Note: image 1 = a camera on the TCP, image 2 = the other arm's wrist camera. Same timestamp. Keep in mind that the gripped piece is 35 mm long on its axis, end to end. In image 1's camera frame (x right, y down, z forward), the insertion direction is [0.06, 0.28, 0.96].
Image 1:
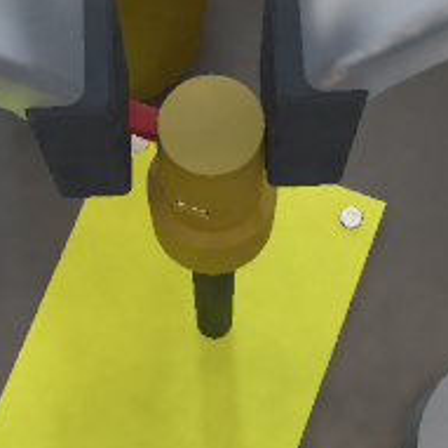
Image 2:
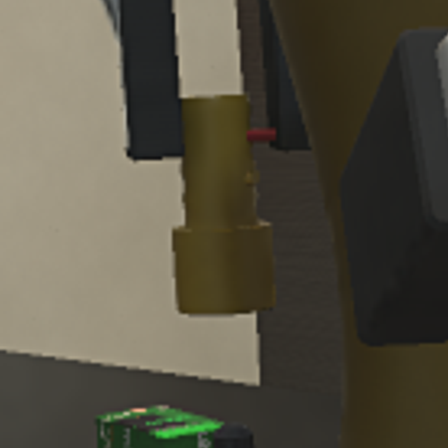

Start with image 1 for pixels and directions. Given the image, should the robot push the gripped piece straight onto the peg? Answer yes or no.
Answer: Yes. It's lined up and straight, so push it straight on.
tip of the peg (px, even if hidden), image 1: [213, 251]
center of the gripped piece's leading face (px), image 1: [212, 215]
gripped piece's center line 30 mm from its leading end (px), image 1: [211, 139]
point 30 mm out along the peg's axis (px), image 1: [212, 192]
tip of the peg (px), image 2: [232, 424]
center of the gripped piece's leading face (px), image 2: [226, 308]
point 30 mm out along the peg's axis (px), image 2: [222, 244]
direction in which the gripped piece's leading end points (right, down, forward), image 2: [0.08, 0.98, 0.18]
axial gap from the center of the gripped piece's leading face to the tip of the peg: 19.5 mm
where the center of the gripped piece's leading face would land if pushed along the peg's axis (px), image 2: [232, 424]
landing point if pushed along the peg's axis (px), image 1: [213, 251]

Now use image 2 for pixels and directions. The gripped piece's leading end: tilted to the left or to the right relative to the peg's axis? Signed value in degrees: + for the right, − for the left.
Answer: 0
